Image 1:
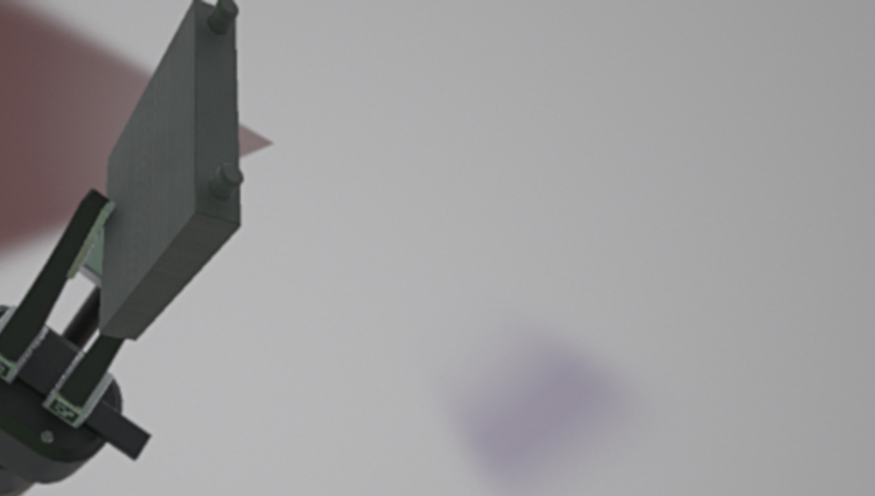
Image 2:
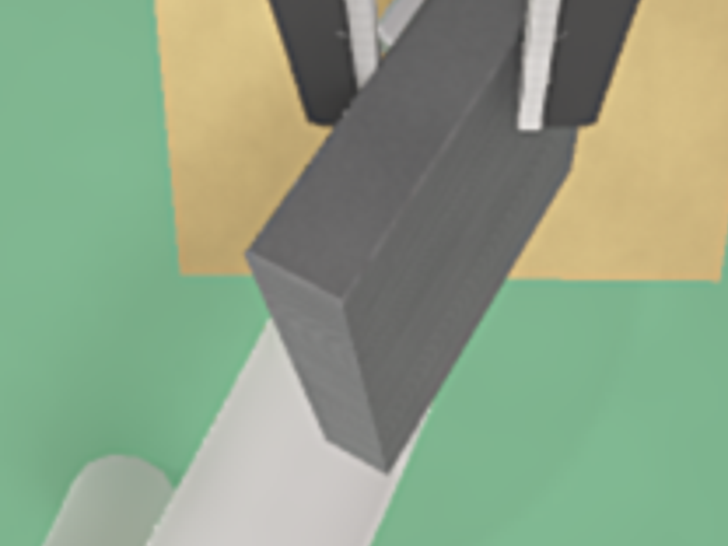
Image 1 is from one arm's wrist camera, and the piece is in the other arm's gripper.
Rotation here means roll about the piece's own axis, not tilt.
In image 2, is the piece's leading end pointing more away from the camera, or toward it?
Away
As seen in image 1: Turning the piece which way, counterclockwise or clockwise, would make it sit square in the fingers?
Clockwise
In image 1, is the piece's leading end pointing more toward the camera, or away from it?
Toward
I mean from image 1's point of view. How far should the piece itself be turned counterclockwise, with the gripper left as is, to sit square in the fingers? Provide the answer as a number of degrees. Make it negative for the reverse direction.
-28.8
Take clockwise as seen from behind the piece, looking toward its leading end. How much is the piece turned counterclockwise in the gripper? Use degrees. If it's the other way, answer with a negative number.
-28.8
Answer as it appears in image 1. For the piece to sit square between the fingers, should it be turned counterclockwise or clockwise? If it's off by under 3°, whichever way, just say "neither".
Clockwise
